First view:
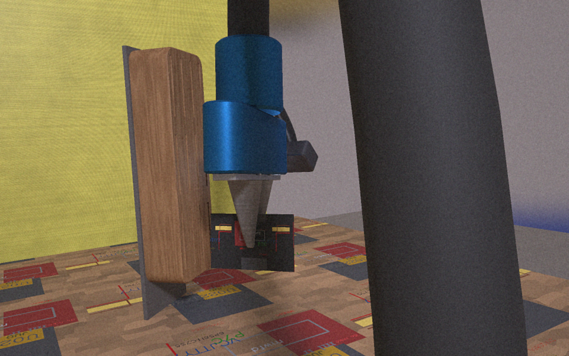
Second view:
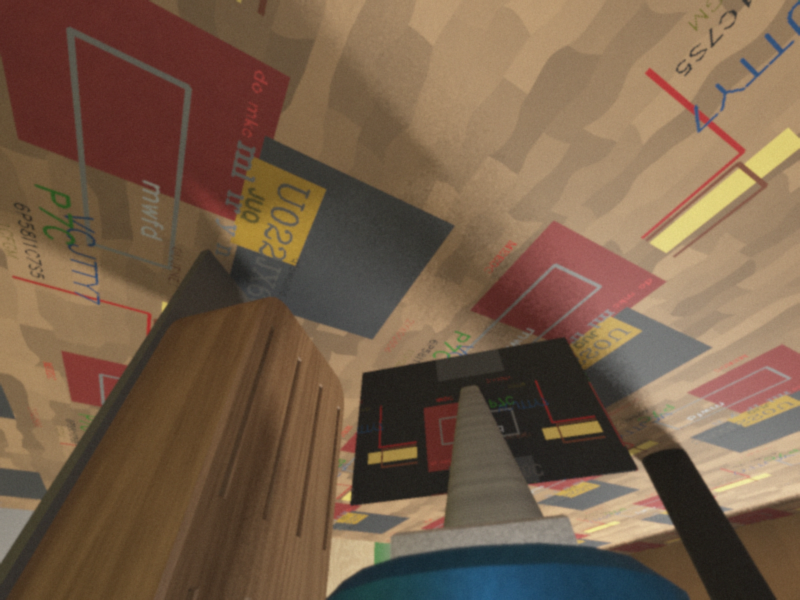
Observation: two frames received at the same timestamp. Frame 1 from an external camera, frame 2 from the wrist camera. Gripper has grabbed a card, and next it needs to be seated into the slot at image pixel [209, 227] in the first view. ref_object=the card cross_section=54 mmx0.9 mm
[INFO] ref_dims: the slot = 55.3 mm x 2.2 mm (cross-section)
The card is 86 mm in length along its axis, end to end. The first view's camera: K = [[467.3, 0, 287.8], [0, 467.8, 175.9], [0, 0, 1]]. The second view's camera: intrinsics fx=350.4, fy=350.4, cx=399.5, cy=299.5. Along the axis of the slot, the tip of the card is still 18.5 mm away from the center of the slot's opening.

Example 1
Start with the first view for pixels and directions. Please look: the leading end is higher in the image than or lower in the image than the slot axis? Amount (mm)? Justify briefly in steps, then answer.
Leading end at [210, 240], slot at [209, 227]
Gap along the axis ≈ 18.5 mm
Pushed straight in, it lands at [193, 240]
Its miss has a component of 12.8 px down in the image
Scale that way ≈ 0.97 px/mm
Offset = 12.8 / 0.97 = 13.2 mm
Final answer: Lower, 13.2 mm
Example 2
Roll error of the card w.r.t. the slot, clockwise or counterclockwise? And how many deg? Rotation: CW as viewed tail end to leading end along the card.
Clockwise, 6°
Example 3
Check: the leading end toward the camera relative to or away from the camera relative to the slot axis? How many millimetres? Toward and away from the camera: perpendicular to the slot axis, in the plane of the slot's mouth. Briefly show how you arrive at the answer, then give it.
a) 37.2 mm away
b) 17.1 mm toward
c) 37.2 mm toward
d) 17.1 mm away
The first view: leading end at [210, 240], slot at [209, 227]
The second view: leading end at [357, 428], slot at [253, 396]
Let g be the gap along the axis, d the offset away from the first view's camera, and s the offset downward in the first view
s ≈ 13.2 mm
In the first view it looks 1.3 mm out along the axis: 0.91 g + 0.42 d - 0.01 s = 1.3
In the second view it looks 19.2 mm across the axis (down is positive): -0.75 d - 0.66 s = 19.2
Solving: g = 18.8 mm, d = -37.2 mm
Final answer: c
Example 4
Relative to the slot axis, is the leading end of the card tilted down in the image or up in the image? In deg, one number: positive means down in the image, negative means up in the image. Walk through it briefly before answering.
Leading end at [210, 240]
50 mm back along its center line: [258, 242]
If it were straight, that would be at [258, 241]
The difference has a component of 0.8 px down in the image
At about 1.05 px/mm, that's 0.8 / 1.05 = 0.8 mm
Its tail end leans asin(0.8 / 50) = 1° that way, so its leading end points up in the image
Final answer: -1
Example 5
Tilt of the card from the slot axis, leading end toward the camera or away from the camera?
Away
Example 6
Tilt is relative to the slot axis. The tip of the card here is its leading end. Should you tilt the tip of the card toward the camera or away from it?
toward
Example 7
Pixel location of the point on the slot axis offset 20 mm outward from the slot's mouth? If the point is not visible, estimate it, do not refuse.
[227, 227]
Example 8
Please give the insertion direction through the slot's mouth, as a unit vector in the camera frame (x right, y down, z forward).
[-0.96, 0.02, 0.26]
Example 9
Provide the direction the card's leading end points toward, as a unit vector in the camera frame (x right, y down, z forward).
[-0.96, 0.01, 0.29]
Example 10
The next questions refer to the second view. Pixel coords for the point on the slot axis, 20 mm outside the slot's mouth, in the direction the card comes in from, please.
[314, 384]
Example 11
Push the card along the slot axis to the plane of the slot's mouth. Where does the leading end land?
[312, 436]
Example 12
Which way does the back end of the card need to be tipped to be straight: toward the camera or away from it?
The back end needs to be tipped toward the camera.
